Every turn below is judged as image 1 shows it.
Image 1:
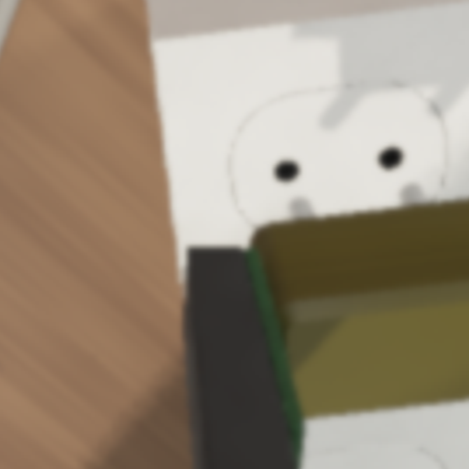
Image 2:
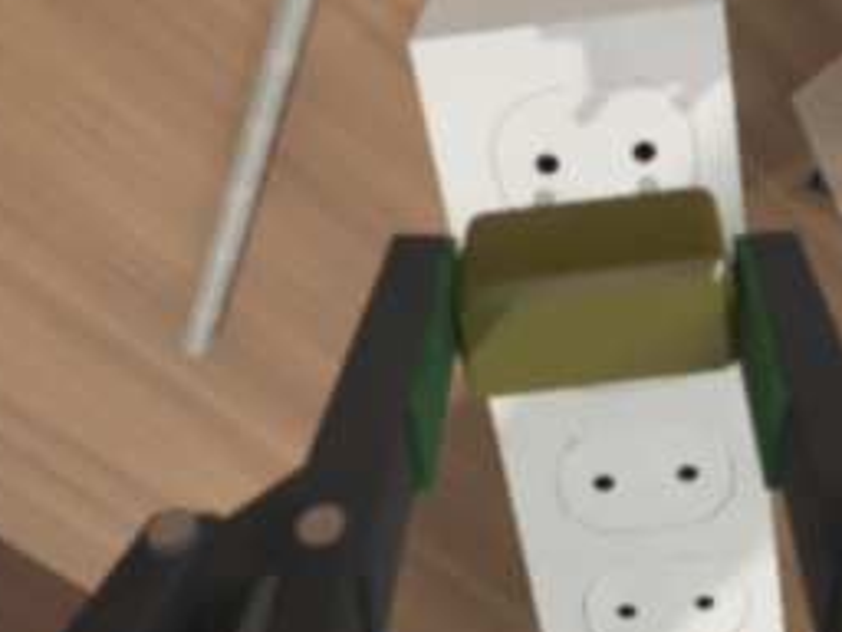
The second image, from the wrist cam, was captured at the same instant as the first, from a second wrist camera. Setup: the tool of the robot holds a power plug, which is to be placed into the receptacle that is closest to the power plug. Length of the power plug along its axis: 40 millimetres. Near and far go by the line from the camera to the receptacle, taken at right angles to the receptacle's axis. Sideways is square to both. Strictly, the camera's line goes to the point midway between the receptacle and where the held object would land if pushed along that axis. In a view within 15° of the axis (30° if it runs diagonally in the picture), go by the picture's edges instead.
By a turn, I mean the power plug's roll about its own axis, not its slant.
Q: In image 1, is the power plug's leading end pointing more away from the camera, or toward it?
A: Away
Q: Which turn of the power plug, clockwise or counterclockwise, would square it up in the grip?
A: Clockwise
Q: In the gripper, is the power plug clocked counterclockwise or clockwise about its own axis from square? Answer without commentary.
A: Counterclockwise
